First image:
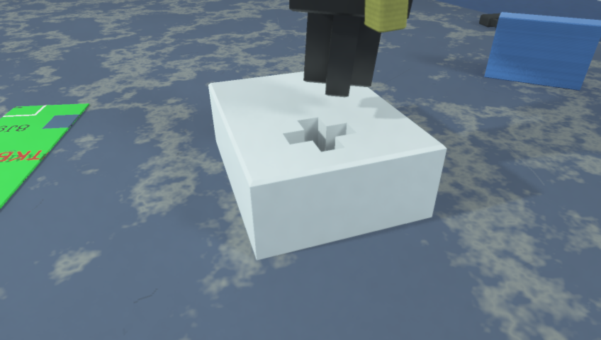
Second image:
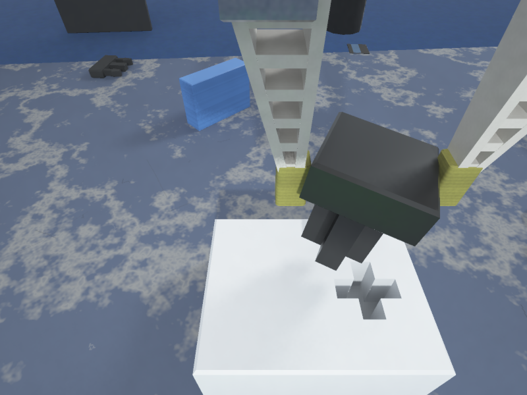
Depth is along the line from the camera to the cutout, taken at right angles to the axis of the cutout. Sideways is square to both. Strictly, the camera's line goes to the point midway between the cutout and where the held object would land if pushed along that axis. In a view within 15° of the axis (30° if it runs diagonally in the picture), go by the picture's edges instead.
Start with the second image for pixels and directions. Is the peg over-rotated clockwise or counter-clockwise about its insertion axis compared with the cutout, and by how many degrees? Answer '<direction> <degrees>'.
clockwise 23

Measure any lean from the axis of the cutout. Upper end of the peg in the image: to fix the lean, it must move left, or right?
left

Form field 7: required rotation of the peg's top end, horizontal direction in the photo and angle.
Left, 9°

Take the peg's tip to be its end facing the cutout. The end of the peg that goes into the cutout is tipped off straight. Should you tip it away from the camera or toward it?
away

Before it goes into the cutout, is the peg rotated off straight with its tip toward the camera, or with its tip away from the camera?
It's rotated with its tip toward the camera.

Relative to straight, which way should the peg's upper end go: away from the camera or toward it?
Its upper end should go toward the camera.

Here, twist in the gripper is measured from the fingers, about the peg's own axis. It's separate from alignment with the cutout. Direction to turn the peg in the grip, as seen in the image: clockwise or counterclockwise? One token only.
counterclockwise

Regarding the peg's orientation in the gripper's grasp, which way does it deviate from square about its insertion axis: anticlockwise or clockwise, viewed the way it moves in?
Clockwise

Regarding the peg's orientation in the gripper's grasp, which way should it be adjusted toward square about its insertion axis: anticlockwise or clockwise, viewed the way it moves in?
Anticlockwise

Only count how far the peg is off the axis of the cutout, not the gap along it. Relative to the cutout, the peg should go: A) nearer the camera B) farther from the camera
A

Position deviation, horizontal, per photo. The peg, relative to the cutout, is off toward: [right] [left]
Left

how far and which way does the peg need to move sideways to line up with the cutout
18 mm right
